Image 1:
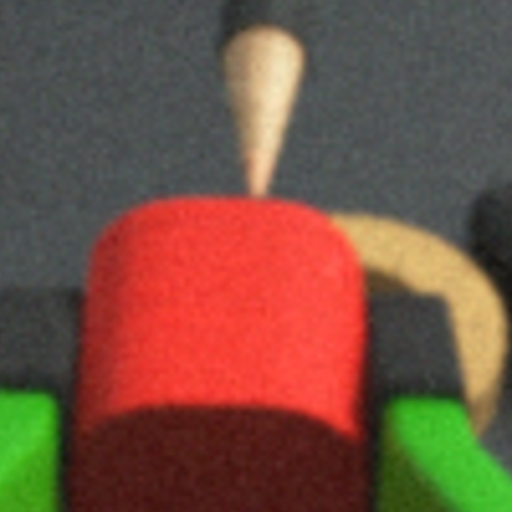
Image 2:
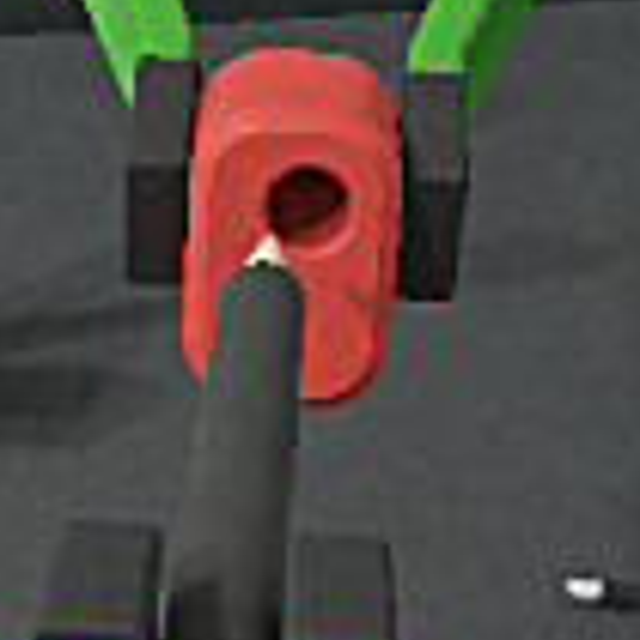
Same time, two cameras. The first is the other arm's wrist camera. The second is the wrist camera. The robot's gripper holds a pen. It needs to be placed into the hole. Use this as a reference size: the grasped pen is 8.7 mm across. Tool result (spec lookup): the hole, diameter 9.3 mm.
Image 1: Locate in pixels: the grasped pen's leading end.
(255, 197)
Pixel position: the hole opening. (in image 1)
(207, 280)
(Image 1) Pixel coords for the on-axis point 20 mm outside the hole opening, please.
(213, 132)
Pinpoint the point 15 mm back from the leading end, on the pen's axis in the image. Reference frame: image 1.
(261, 91)
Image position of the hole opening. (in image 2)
(308, 210)
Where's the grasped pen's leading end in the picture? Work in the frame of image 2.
(270, 240)
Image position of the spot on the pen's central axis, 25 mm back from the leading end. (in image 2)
(260, 321)
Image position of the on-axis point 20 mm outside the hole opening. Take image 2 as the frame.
(308, 273)
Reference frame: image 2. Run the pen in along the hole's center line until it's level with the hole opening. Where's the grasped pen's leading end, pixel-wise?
(271, 208)
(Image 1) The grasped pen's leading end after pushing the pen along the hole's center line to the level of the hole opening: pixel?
(254, 280)
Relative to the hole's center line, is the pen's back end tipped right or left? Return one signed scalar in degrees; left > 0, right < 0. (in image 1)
-1
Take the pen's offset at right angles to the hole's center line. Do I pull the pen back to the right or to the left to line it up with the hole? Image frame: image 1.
left
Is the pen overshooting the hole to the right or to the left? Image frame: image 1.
right
